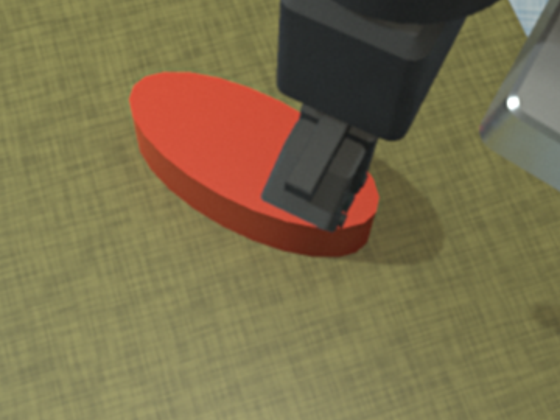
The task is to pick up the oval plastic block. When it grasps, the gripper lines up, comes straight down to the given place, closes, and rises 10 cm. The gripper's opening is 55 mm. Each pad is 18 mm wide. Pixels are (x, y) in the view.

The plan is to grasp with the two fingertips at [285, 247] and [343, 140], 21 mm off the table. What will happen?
It's held firmly, and lifts cleanly.
